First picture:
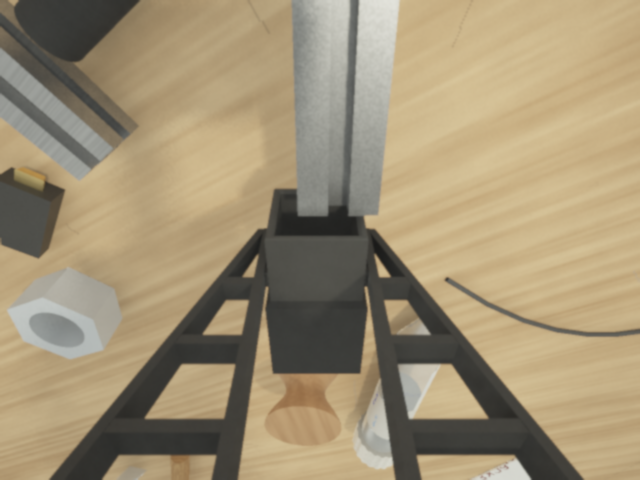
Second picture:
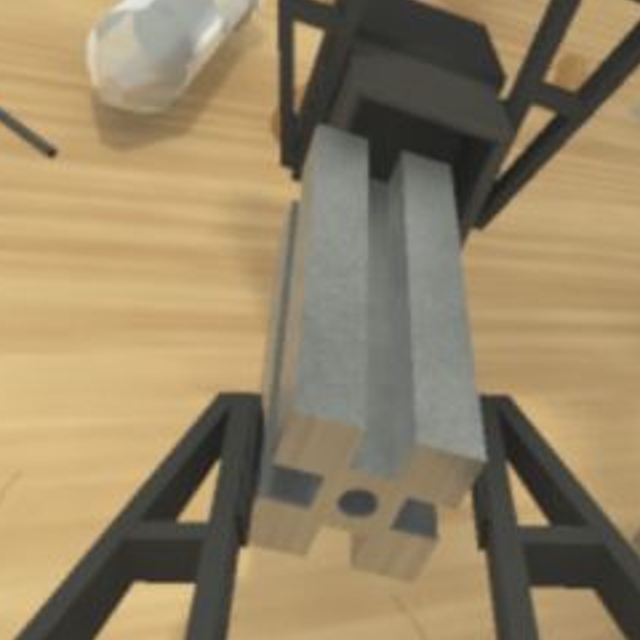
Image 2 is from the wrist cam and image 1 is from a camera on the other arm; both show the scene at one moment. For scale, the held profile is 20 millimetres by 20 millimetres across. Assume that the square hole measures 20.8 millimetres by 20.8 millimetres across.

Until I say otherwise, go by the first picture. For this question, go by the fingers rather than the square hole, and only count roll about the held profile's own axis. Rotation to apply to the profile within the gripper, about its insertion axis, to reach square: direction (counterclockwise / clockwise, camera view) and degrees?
counterclockwise, 19°
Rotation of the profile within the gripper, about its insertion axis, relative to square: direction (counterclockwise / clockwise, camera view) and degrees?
clockwise, 19°
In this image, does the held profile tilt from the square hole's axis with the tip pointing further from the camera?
No
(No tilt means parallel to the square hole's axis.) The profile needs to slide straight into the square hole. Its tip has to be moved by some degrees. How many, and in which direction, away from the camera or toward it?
5 degrees, away from the camera.
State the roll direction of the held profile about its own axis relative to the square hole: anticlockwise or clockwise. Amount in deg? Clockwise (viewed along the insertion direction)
Anticlockwise, 1 degree
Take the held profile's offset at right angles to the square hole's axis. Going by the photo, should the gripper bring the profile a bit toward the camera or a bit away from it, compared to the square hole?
A bit toward the camera, 3.8 mm.
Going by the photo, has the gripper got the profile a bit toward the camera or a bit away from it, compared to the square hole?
A bit away from the camera, 3.8 mm.
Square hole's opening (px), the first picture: (316, 211)
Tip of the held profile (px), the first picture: (335, 198)
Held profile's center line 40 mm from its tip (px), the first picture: (340, 30)
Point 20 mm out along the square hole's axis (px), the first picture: (316, 139)
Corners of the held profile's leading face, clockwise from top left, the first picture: (299, 183), (368, 182), (378, 215), (297, 216)
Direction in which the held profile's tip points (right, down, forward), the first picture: [0.00, 0.85, 0.53]
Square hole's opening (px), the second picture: (403, 187)
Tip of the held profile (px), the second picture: (362, 203)
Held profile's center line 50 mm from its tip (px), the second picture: (359, 428)
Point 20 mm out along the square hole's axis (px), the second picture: (411, 250)
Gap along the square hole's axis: 1.8 mm
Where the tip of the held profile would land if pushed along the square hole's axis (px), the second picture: (361, 198)
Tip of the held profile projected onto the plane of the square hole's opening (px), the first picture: (335, 203)
